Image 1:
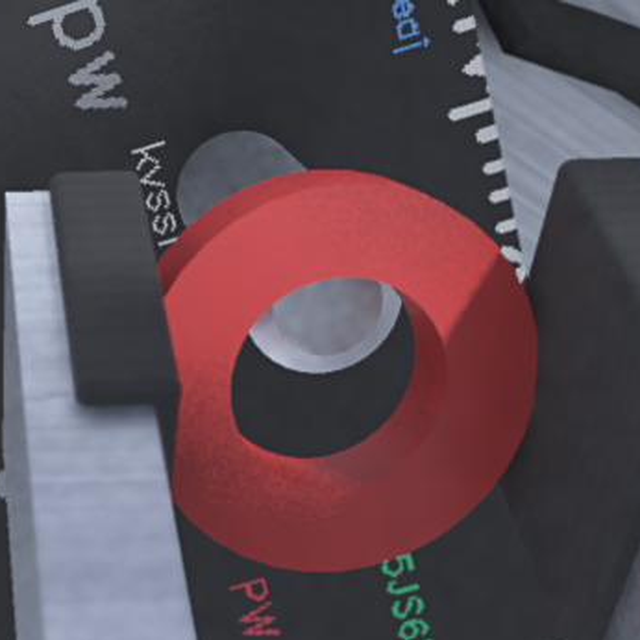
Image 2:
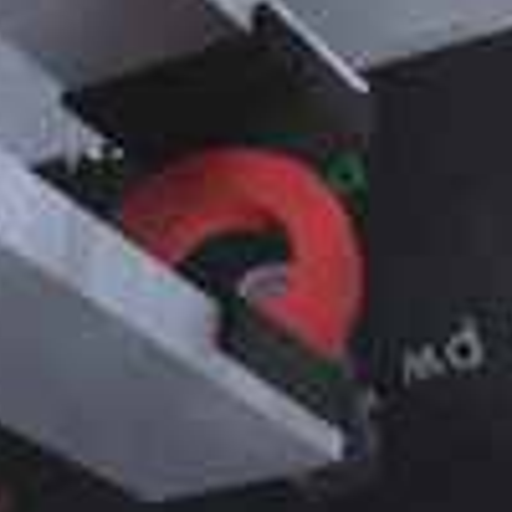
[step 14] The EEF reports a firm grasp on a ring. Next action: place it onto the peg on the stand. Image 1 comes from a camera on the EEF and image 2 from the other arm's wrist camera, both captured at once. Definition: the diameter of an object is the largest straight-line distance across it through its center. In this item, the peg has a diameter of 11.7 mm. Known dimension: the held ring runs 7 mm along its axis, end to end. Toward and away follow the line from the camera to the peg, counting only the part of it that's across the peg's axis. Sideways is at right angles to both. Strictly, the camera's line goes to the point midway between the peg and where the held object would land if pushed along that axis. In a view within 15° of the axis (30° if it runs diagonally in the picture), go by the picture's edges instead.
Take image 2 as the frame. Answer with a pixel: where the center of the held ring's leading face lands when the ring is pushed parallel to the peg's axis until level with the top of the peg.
(236, 295)
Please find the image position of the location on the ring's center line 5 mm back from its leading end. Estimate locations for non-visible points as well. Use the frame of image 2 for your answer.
(226, 269)
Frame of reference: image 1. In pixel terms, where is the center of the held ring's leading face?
(312, 360)
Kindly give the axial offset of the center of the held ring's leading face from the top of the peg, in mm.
1.1 mm
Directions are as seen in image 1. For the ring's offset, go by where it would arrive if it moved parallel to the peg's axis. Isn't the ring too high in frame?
No
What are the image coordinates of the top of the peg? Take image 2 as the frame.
(271, 301)
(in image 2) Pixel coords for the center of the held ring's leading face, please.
(234, 290)
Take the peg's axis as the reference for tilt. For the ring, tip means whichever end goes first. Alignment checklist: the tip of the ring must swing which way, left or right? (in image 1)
right
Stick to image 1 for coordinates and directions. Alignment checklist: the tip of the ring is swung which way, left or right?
left
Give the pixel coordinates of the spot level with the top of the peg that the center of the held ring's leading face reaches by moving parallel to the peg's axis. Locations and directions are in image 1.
(309, 355)
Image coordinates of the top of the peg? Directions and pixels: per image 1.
(327, 303)
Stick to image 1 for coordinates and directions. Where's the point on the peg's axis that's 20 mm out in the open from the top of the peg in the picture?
(397, 390)
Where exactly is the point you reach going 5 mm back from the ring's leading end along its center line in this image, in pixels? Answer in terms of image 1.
(332, 378)
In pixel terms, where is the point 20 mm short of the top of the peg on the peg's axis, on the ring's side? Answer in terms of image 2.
(231, 204)
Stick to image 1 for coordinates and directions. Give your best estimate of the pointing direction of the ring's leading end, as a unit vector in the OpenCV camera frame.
[-0.04, -0.31, 0.95]
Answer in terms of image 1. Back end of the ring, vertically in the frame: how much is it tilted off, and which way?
2°, up
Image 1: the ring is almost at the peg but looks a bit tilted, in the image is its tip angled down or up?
its tip is angled down.
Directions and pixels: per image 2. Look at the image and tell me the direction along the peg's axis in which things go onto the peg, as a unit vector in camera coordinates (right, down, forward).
[0.05, 0.60, 0.80]
